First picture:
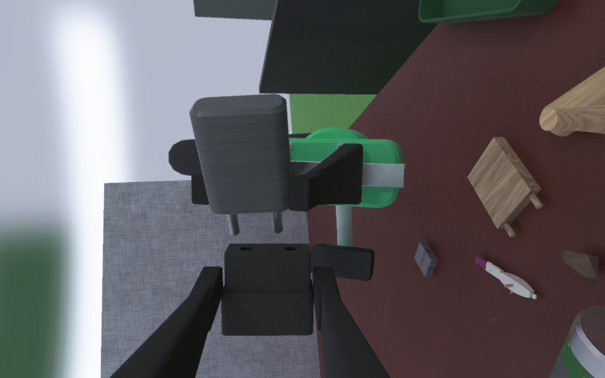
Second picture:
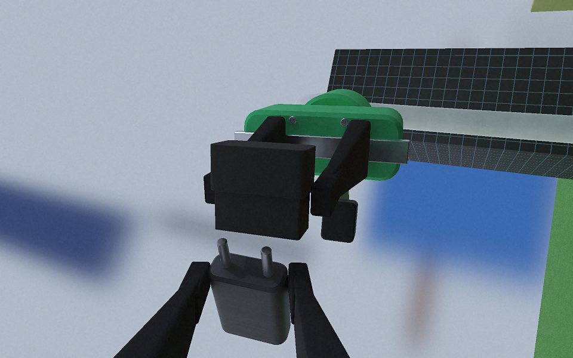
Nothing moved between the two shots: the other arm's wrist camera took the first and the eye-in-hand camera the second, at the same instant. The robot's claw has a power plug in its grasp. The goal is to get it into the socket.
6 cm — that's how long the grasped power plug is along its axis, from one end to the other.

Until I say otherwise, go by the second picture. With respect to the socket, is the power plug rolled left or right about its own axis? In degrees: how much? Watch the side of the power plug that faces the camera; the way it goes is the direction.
right, 1°
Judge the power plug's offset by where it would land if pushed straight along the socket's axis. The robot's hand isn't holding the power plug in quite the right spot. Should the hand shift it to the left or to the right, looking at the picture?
It should shift it to the right.
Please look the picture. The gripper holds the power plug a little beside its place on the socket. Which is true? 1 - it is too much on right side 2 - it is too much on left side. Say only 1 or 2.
2
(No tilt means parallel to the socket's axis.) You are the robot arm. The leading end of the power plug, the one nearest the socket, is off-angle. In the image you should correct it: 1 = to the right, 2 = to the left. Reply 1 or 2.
1
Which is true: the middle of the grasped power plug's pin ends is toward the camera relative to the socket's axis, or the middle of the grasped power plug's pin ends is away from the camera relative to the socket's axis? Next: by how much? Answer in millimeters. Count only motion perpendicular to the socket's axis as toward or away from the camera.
toward, 4 mm
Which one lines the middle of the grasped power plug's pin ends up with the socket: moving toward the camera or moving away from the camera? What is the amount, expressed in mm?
away, 4 mm
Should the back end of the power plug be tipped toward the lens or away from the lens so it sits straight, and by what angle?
Toward the lens, 27°
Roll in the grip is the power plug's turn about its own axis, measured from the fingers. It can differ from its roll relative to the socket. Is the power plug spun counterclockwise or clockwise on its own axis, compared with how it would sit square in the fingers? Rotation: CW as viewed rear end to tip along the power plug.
counterclockwise
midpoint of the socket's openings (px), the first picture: (268, 248)
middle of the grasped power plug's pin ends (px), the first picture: (256, 231)
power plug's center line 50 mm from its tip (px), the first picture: (241, 128)
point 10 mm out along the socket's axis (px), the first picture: (268, 225)
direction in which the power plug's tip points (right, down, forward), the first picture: [0.04, 0.82, 0.56]
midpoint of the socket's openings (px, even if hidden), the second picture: (262, 228)
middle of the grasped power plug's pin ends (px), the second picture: (243, 245)
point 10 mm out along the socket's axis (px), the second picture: (262, 251)
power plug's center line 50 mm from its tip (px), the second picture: (254, 314)
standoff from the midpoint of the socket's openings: 6 mm
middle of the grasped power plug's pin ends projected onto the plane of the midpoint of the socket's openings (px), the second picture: (243, 231)
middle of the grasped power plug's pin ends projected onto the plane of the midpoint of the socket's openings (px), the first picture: (256, 244)
